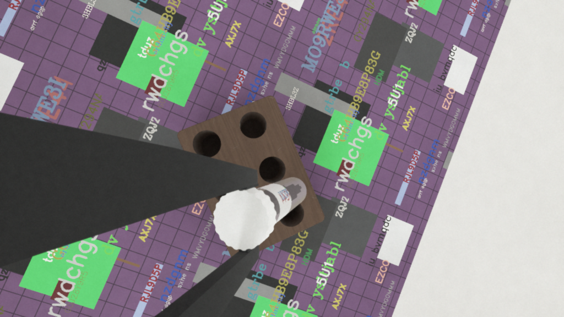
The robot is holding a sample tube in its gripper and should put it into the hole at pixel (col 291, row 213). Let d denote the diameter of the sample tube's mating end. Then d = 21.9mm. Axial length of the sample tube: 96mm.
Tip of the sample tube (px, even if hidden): (293, 190)
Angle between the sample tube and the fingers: 0.0 degrees
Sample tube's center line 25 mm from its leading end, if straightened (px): (299, 195)
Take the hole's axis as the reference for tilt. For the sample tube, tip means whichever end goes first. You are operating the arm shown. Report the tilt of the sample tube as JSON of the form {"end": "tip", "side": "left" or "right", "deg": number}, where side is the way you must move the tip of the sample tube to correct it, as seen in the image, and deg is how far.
{"end": "tip", "side": "left", "deg": 24.2}
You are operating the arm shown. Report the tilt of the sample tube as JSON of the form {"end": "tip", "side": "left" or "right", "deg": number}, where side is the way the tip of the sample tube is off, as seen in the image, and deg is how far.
{"end": "tip", "side": "right", "deg": 24.2}
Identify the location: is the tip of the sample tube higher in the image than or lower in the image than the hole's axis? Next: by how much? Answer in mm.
Higher, 21.4 mm
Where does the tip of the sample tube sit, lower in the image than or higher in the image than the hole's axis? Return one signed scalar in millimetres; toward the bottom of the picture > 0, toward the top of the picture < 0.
-21.4
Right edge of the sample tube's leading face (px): (305, 191)
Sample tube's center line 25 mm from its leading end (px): (284, 195)
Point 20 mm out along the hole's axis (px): (295, 218)
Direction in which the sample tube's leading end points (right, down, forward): [0.27, -0.02, 0.96]
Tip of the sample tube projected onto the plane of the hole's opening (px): (290, 188)
